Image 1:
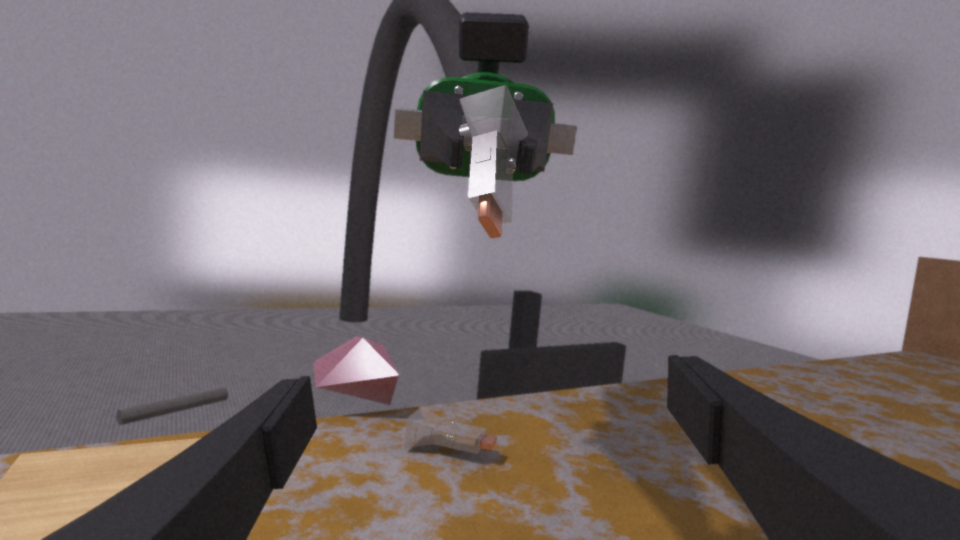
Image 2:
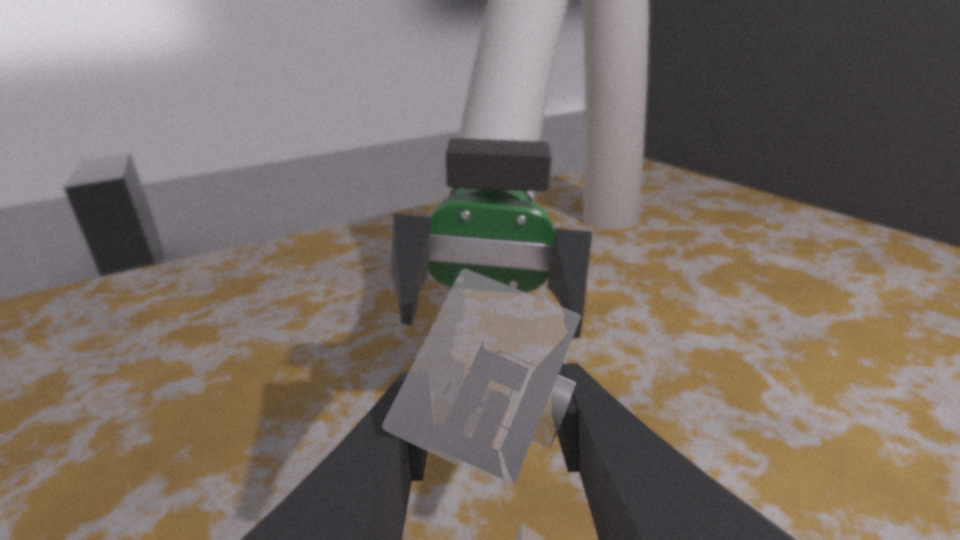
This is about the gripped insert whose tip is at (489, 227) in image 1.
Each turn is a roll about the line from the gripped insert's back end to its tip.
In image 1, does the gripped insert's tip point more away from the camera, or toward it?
toward
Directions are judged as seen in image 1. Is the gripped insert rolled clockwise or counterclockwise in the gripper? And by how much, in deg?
27° counterclockwise
